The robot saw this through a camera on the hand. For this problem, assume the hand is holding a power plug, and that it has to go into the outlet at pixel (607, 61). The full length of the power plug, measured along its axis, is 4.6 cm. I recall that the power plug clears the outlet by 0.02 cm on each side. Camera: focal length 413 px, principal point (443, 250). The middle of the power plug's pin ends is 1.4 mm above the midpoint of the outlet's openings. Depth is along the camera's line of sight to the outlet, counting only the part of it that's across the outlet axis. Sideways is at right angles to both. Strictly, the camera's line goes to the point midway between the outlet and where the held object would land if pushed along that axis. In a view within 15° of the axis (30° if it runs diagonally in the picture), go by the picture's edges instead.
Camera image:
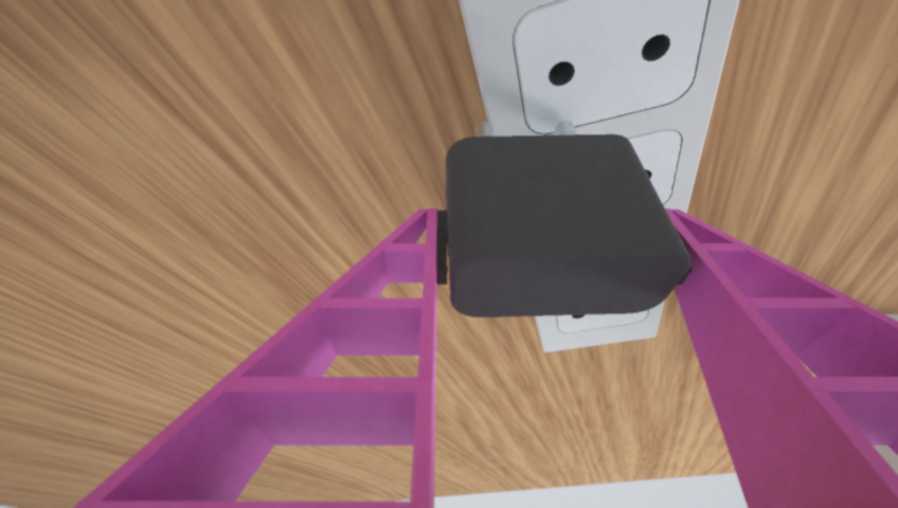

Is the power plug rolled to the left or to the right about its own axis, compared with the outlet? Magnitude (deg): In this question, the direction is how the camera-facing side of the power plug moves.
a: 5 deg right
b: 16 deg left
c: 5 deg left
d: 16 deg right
d
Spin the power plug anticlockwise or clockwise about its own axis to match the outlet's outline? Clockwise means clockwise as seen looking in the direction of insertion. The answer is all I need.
anticlockwise
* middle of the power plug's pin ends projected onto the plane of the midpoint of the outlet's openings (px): (523, 124)
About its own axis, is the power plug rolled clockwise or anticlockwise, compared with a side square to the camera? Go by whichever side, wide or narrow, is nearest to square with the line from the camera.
clockwise
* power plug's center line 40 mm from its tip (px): (558, 262)
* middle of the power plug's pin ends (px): (523, 127)
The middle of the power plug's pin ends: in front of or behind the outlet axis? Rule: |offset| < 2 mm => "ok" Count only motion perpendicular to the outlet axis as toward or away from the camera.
behind
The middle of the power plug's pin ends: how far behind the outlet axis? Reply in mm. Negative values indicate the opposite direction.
5.6
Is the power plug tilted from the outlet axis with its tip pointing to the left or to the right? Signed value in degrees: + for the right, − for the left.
-1
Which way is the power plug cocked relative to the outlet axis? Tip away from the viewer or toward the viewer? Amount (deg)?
0 deg
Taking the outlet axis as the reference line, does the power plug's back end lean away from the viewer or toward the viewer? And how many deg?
0 deg
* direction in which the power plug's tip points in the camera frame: [-0.03, -0.78, 0.63]
